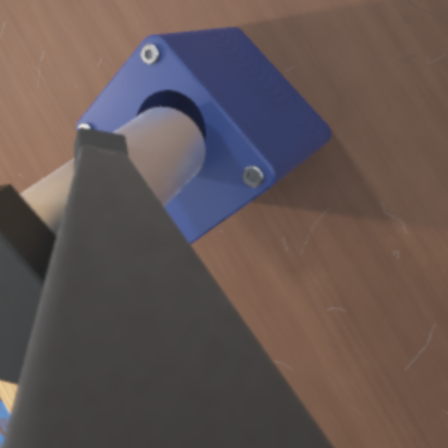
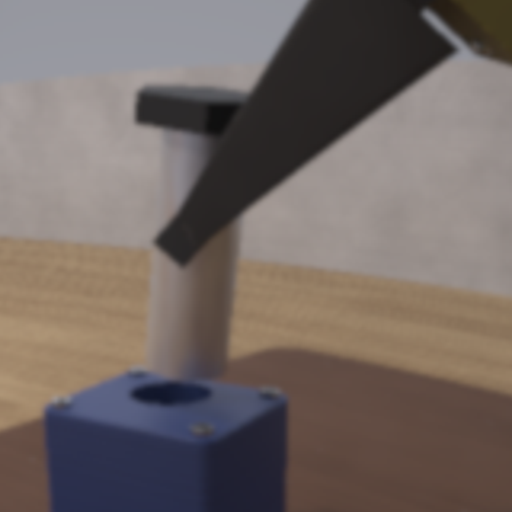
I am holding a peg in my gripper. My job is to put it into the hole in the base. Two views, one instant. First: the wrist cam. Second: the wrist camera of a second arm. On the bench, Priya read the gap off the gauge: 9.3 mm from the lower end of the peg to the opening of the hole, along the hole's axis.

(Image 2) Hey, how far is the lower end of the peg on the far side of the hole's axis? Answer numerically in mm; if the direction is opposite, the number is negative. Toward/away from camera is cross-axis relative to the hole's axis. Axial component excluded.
-2.0
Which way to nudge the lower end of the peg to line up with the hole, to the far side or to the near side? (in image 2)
far side
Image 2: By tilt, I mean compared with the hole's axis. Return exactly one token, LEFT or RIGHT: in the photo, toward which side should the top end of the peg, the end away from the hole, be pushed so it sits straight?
LEFT
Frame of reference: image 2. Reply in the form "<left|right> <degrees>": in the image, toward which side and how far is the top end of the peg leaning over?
right 6
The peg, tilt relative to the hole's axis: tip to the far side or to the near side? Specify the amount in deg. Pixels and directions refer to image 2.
7 deg to the far side
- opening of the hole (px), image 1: (168, 129)
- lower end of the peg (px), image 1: (165, 146)
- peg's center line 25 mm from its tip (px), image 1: (125, 179)
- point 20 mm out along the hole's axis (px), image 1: (134, 143)
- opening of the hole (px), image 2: (170, 393)
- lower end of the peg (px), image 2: (185, 365)
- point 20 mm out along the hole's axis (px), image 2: (169, 328)
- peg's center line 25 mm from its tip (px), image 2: (193, 285)
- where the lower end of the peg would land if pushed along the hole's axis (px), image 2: (186, 394)
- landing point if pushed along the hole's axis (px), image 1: (180, 140)
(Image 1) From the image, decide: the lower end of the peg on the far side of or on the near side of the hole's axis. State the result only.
near side
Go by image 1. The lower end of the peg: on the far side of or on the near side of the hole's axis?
near side
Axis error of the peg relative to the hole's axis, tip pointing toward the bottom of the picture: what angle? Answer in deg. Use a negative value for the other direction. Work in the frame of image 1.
-9
